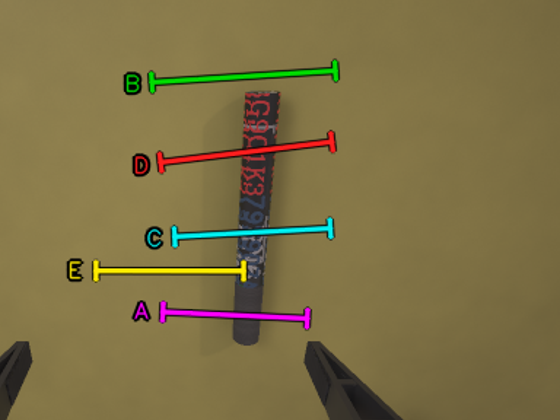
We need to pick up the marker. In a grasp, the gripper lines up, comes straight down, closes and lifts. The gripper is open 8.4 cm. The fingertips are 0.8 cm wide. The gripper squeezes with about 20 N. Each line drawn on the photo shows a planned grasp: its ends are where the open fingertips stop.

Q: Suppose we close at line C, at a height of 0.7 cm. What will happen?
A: It's held firmly, and lifts cleanly.
